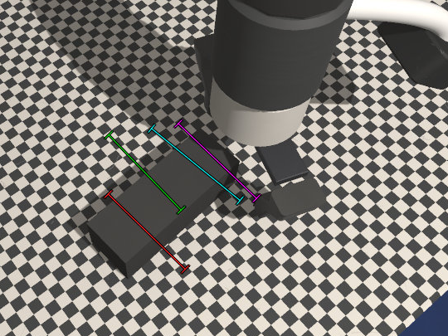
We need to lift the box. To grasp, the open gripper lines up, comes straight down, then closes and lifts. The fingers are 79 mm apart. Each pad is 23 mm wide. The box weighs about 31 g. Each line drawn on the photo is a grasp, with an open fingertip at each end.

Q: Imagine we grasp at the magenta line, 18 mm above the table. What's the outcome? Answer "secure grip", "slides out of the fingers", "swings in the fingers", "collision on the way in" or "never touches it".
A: secure grip
